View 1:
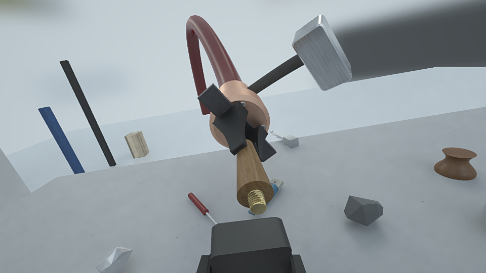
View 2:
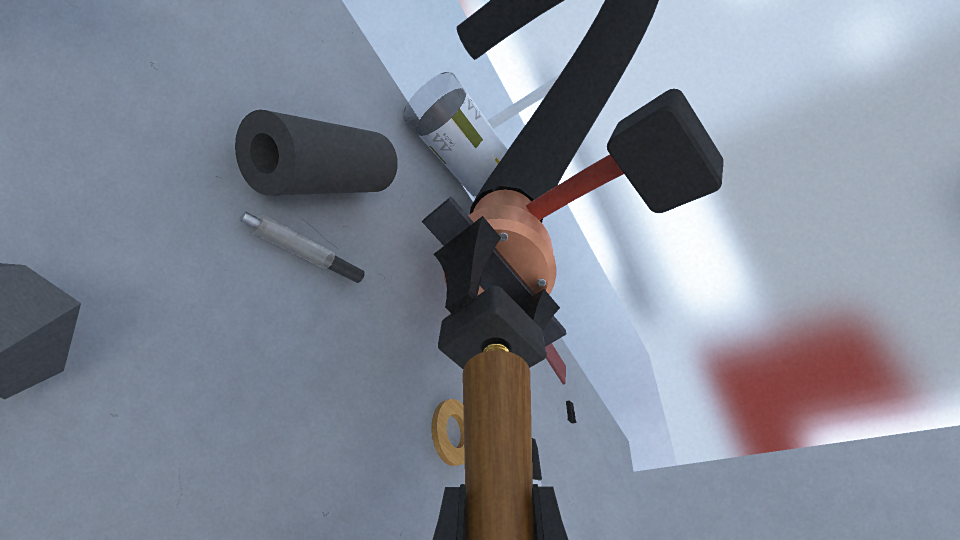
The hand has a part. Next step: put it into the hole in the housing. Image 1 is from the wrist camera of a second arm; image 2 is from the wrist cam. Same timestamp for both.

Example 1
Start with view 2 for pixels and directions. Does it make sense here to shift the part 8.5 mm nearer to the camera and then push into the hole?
Not yet. That move goes the wrong way. Move the part 8.5 mm further from the camera. Then slide it straight in.
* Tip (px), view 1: (258, 209)
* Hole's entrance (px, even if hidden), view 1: (249, 234)
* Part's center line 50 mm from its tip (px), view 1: (247, 157)
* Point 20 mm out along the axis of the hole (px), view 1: (245, 204)
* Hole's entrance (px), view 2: (495, 349)
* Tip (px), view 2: (495, 353)
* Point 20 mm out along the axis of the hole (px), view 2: (496, 389)
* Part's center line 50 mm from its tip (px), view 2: (499, 498)
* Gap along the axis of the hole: 10.9 mm
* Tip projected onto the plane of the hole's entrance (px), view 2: (495, 333)
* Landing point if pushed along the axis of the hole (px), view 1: (262, 226)

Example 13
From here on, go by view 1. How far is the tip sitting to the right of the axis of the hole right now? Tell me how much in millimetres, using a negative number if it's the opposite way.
+7.1

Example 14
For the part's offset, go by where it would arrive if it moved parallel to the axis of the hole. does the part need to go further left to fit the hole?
yes
